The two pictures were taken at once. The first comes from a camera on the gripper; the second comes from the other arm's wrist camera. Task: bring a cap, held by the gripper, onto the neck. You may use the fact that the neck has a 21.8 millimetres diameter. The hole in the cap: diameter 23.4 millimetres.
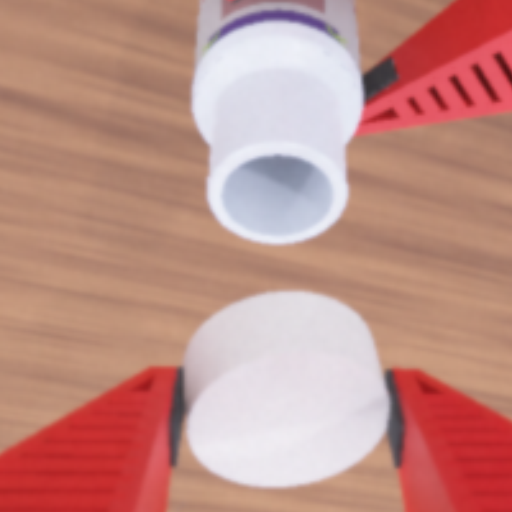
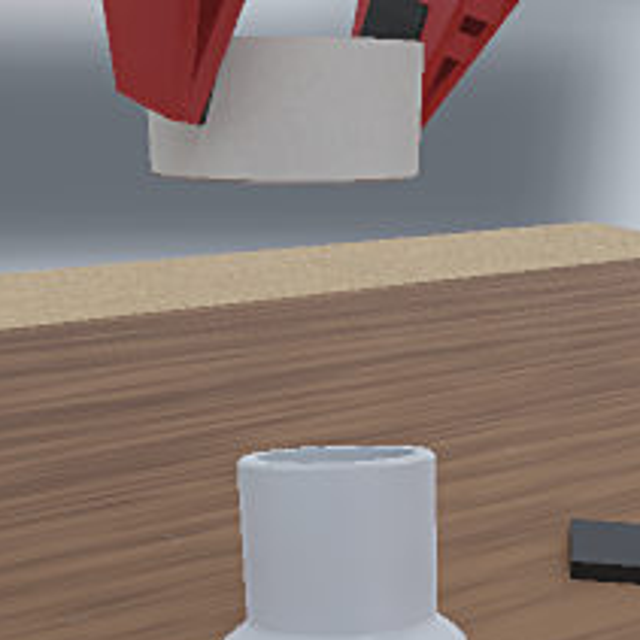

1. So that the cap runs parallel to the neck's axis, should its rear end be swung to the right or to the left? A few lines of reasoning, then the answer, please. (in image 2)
Leading end at (285, 174)
10 mm back along its center line: (284, 62)
If it were straight, that would be at (280, 64)
The difference has a component of 4.6 px to the right
At about 9.96 px/mm, that's 4.6 / 9.96 = 0.5 mm
Its rear end leans asin(0.5 / 10) = 3° that way, so its leading end points to the left
Answer: left
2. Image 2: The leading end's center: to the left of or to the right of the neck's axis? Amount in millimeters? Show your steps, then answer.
Leading end at (285, 174), neck at (336, 454)
Gap along the axis ≈ 28.4 mm
Pushed straight on, it lands at (298, 453)
Its miss has a component of 37.6 px to the left
Scale that way ≈ 8.98 px/mm
Offset = 37.6 / 8.98 = 4.2 mm
Answer: 4.2 mm left
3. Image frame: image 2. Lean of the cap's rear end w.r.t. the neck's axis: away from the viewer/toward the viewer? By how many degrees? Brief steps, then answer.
If it were straight, the cap would be seen about 97° from end-on
It's seen about 87° from end-on
Its rear end leans 97 - 87 = 10° toward the viewer, so its leading end points away from the viewer
Answer: 10° toward
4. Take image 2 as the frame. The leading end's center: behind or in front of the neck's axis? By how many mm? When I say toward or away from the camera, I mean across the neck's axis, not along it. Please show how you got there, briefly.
Image 2: leading end at (285, 174), neck at (336, 454)
Image 1: leading end at (278, 362), neck at (277, 197)
Let g be the gap along the axis, d the offset away from image 2's camera, and s the offset to the right in image 2
s ≈ -4.2 mm
In image 2 it looks 28.5 mm out along the axis: 1.0 g + 0.09 d = 28.5
In image 1 it looks 0.2 mm across the axis (right is positive): -0.81 d - 0.58 s = 0.2
Solving: g = 28.3 mm, d = 2.8 mm
Answer: 2.8 mm behind
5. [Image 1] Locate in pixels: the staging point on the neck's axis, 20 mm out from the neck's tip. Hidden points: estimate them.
(277, 295)
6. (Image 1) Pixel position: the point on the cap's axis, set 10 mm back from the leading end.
(288, 414)
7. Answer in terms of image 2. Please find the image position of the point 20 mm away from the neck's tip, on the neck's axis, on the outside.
(328, 257)
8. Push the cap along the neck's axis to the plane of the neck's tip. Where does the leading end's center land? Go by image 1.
(278, 219)
